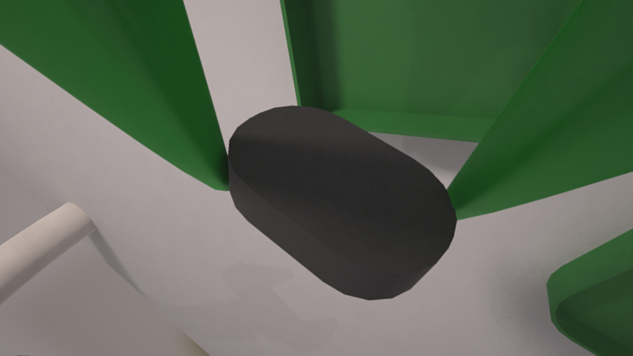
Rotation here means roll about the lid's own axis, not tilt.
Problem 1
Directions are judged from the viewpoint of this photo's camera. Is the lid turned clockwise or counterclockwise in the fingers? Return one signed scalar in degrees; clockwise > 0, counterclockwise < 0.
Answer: 30.0

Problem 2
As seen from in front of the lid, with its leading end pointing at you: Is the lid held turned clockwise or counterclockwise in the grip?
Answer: counterclockwise

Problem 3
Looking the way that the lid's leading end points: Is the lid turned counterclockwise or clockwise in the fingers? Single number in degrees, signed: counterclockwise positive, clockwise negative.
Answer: -30.0

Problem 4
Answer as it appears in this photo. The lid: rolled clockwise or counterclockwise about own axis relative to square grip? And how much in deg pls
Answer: 30.0° clockwise
